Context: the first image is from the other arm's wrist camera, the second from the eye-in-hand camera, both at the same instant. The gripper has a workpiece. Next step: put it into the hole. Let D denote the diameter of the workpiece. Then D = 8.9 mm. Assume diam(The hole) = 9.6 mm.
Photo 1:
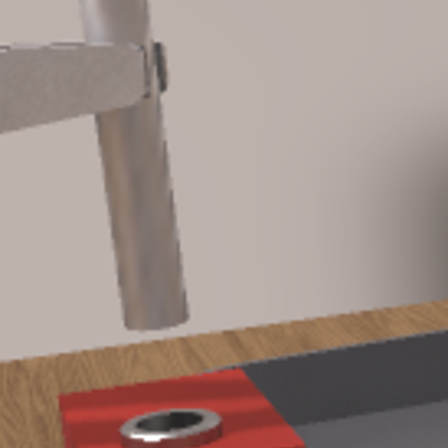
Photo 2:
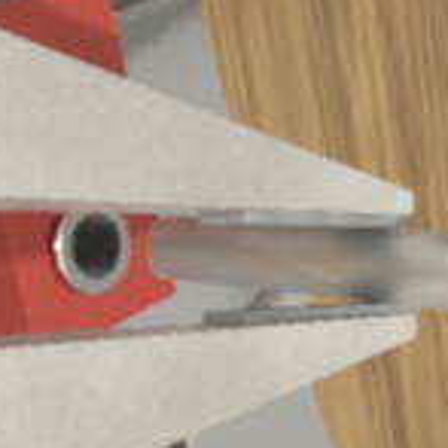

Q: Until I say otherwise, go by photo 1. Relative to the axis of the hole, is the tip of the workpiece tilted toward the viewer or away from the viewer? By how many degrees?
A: 3 degrees away
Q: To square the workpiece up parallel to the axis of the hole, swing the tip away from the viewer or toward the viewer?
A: Toward
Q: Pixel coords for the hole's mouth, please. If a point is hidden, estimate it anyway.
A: (169, 421)
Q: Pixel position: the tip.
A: (156, 321)
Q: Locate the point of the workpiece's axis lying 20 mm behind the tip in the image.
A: (137, 178)
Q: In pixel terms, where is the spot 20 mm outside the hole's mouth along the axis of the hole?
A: (152, 280)
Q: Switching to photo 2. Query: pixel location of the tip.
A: (169, 247)
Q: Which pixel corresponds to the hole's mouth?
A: (96, 246)
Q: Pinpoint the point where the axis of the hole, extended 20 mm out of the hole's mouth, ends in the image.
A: (201, 247)
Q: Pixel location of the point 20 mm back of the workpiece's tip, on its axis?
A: (283, 257)
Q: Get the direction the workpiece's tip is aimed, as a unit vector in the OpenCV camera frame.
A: [-0.81, -0.07, 0.59]
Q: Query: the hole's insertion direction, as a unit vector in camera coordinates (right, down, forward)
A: [-0.81, -0.02, 0.59]
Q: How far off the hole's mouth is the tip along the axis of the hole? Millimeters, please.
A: 14 mm
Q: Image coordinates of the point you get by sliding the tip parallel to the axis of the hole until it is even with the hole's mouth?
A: (95, 246)
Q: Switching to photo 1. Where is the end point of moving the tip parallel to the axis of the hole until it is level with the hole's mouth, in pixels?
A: (169, 421)
